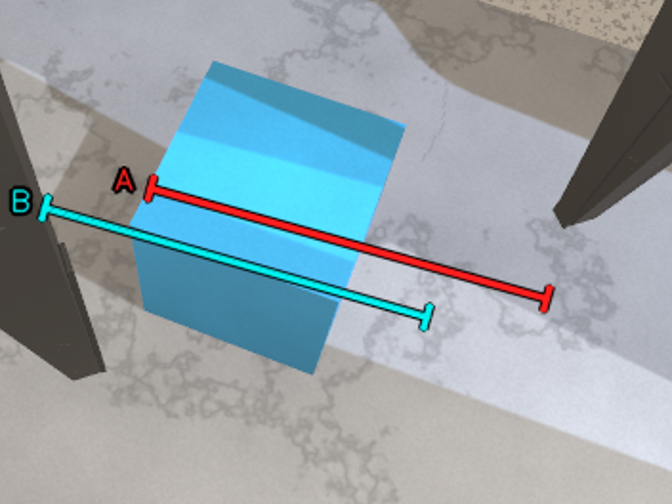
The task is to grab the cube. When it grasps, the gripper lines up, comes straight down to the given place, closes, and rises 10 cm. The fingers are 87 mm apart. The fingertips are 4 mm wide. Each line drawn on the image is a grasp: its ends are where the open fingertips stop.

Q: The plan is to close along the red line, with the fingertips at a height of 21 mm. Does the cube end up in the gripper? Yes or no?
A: Yes
